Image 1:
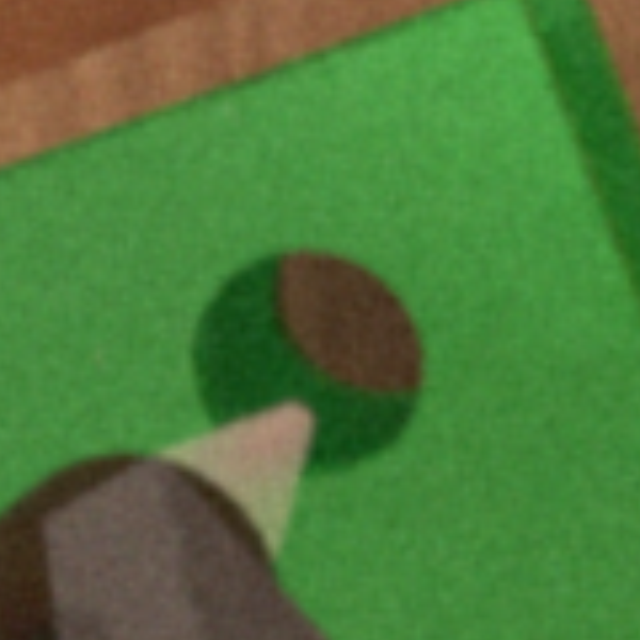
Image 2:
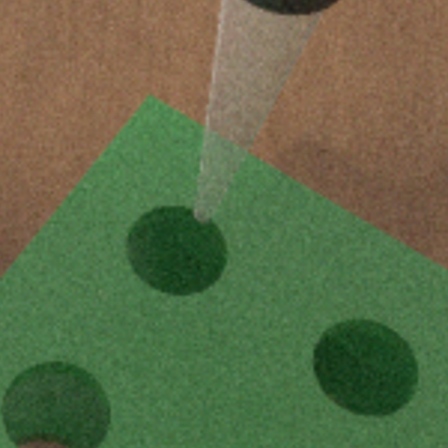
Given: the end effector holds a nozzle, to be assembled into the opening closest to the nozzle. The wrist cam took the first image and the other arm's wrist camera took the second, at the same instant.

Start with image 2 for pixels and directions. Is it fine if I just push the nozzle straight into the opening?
Not yet. Tilt the nozzle's rear end 2 degrees to the near side, pivoting on its leading end. Shift the nozzle 1.9 mm left. Then slide it straight in.
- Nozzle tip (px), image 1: [292, 423]
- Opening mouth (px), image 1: [307, 363]
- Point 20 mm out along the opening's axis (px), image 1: [244, 423]
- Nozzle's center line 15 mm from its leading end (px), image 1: [251, 468]
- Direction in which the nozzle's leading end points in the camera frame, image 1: [0.30, -0.09, 0.95]
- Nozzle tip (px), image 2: [202, 215]
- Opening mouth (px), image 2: [177, 249]
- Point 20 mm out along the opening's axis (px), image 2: [199, 175]
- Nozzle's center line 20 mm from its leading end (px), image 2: [231, 128]
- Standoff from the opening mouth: 11.1 mm
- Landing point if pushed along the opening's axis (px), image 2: [190, 254]
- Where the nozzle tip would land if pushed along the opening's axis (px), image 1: [325, 389]
